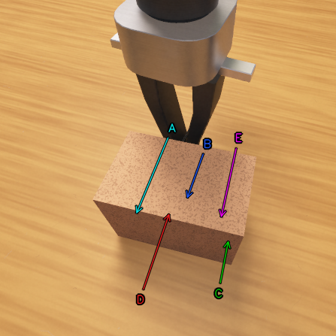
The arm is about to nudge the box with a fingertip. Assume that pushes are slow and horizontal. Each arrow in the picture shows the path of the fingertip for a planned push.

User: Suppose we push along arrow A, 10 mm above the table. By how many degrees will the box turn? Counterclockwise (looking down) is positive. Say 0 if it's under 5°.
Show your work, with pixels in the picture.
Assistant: The push goes from (168, 137) to (136, 212).
In the picture, it goes mostly down.
The center of mass is at (181, 199). Projected to the push's height, it's at (182, 212).
The push's line passes left of the center of mass.
Pushing down, left of the center of mass, turns it counterclockwise.
Answer: 43
